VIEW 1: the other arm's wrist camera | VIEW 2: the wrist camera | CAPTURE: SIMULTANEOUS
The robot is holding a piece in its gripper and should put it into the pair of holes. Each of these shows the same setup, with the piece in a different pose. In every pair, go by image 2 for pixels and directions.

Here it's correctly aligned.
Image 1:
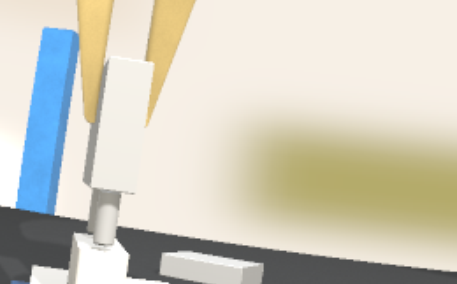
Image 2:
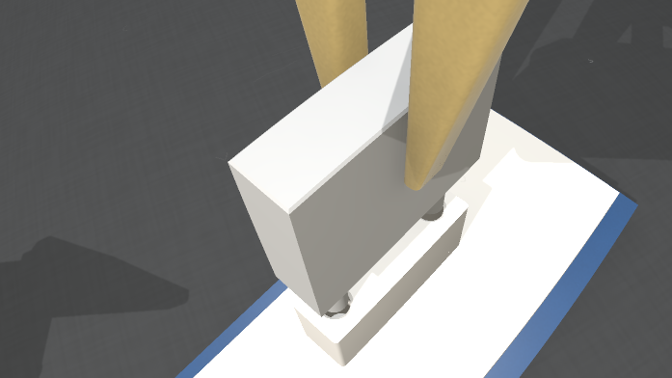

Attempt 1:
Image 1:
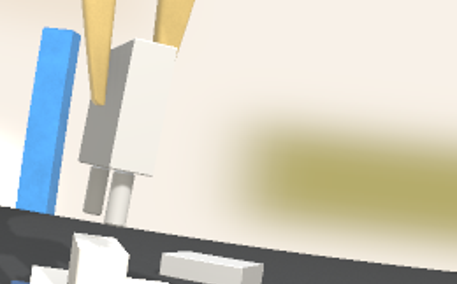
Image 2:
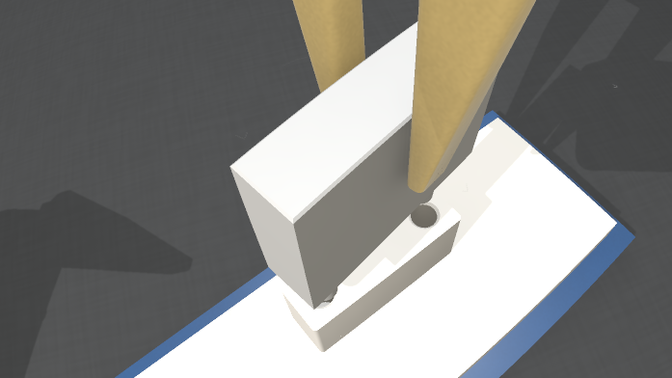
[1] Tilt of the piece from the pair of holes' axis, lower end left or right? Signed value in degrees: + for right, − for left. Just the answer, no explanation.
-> -2
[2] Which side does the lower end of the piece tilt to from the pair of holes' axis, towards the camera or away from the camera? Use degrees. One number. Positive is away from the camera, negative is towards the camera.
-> +2
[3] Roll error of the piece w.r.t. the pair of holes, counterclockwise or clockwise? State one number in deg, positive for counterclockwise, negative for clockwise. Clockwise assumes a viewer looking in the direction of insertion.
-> +8
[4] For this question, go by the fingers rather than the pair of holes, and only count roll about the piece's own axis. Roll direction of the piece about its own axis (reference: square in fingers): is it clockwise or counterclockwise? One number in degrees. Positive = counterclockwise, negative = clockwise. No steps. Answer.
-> 0
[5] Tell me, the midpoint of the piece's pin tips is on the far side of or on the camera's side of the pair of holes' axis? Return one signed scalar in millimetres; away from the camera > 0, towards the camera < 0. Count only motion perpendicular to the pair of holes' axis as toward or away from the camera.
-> -0.1
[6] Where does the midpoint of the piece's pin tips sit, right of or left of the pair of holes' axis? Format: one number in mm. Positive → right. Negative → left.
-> 0.0
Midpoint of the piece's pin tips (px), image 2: [374, 239]
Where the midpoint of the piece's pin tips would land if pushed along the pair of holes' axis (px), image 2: [374, 252]
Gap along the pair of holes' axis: 7.4 mm

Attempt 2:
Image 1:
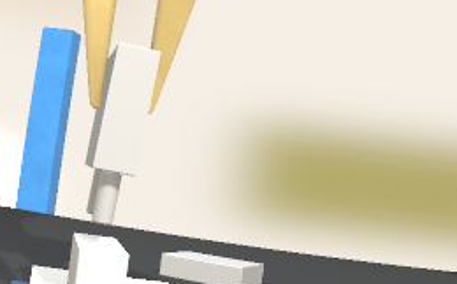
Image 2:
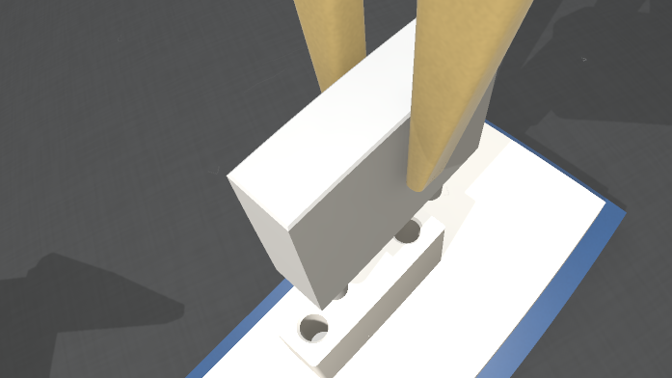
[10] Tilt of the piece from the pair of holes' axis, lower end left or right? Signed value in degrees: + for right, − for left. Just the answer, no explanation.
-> -2
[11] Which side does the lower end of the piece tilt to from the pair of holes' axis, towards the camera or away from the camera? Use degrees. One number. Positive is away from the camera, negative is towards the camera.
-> +3
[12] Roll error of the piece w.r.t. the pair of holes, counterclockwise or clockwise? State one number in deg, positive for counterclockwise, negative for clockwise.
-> 0
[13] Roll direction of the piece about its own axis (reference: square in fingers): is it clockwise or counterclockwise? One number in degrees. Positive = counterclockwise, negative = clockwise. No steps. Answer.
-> 0
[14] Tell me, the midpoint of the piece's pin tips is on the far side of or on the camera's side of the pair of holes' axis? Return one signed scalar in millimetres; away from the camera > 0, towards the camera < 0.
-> +6.2
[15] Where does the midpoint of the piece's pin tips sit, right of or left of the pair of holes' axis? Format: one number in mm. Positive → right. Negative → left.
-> +6.7
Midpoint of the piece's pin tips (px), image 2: [383, 237]
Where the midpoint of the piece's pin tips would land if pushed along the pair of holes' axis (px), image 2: [385, 249]
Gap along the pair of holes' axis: 6.8 mm

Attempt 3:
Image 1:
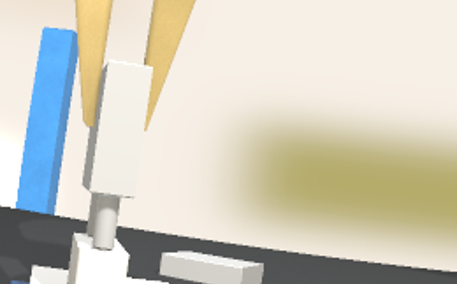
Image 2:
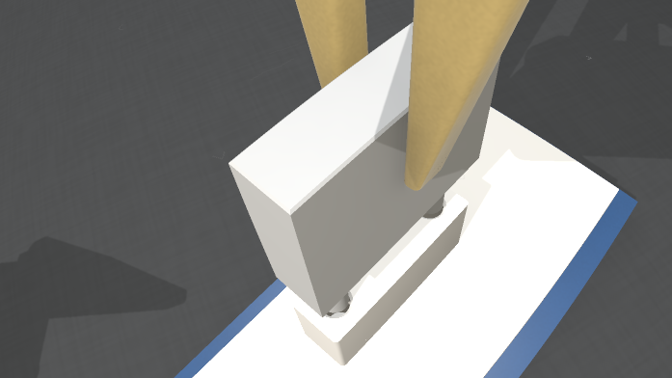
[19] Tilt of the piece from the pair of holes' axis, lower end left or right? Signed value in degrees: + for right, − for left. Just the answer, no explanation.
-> 0
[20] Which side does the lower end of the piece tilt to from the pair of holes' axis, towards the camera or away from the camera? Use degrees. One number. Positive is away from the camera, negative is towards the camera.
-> 0
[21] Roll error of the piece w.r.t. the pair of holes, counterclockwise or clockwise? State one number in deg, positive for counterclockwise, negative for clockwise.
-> 0
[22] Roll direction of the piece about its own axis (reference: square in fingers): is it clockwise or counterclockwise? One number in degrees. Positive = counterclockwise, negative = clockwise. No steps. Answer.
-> 0
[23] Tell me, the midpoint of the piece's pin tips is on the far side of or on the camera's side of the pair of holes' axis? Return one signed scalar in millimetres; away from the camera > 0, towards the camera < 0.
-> +0.1
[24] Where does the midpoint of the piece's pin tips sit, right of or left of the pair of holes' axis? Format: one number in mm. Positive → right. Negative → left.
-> +0.1
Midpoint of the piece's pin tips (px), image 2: [384, 250]
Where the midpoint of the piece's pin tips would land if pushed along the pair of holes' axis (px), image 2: [384, 250]
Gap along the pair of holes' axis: 0.2 mm

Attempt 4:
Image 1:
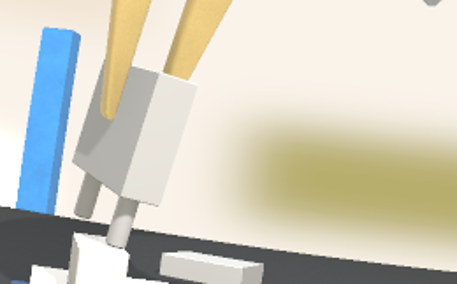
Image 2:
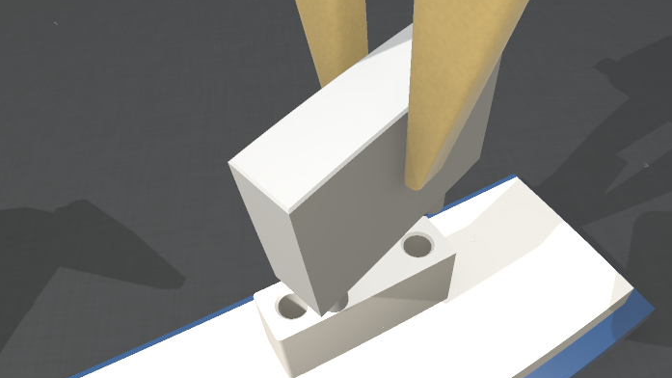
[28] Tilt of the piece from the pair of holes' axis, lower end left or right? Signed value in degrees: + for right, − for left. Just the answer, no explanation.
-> +1
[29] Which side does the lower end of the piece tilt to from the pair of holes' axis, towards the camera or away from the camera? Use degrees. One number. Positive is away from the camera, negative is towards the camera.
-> +11
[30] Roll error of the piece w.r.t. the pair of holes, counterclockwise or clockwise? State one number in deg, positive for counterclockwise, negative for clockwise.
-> +17
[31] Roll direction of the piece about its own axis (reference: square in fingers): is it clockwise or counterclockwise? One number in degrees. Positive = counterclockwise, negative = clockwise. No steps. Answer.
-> 0
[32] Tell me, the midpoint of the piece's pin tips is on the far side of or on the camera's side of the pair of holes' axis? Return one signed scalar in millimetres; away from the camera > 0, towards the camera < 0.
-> +4.2
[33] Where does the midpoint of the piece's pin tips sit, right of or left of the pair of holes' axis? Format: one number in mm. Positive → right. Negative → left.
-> +6.4
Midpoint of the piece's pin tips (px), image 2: [384, 250]
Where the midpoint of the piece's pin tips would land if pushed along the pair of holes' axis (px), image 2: [384, 258]
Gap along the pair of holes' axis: 3.2 mm
